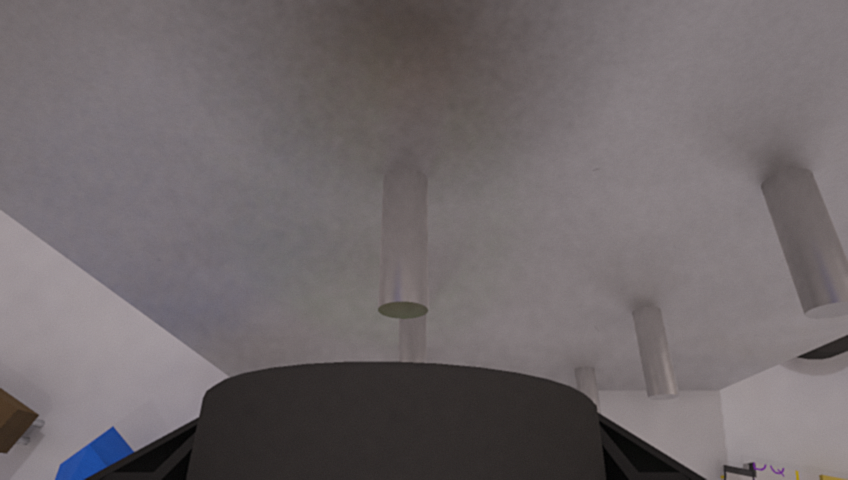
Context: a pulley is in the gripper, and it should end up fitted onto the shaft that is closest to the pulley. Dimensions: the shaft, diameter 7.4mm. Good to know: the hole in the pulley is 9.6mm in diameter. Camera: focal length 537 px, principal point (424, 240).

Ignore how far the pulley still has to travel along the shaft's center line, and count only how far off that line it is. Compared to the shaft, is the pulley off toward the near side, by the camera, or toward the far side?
Toward the far side, 8 mm.

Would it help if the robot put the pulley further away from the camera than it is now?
No

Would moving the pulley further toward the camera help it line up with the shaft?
Yes
